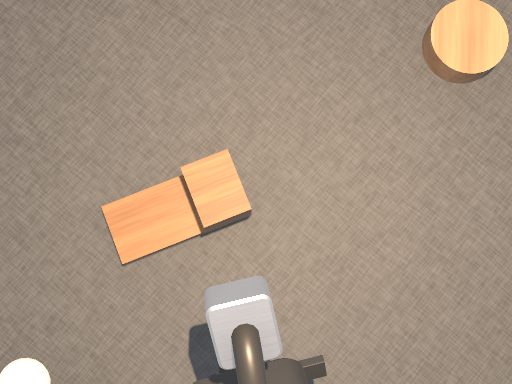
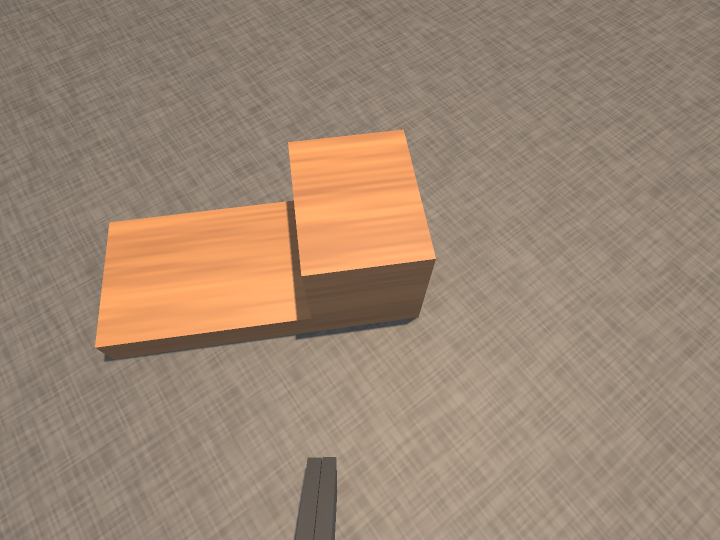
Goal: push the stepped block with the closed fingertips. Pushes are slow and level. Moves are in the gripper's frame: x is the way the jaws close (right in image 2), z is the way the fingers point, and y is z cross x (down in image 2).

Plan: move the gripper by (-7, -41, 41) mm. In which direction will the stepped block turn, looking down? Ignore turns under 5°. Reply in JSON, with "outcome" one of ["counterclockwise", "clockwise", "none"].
{"outcome": "none"}

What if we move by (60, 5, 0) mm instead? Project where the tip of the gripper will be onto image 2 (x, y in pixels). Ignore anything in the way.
(537, 485)

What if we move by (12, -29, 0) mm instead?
(365, 377)
